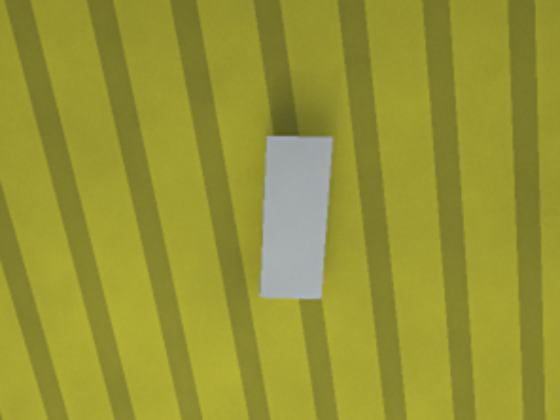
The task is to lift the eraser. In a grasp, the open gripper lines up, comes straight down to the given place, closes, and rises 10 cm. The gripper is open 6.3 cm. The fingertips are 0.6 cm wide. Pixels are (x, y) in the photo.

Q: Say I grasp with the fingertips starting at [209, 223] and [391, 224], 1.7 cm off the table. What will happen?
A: The fingers miss it, and close on air.
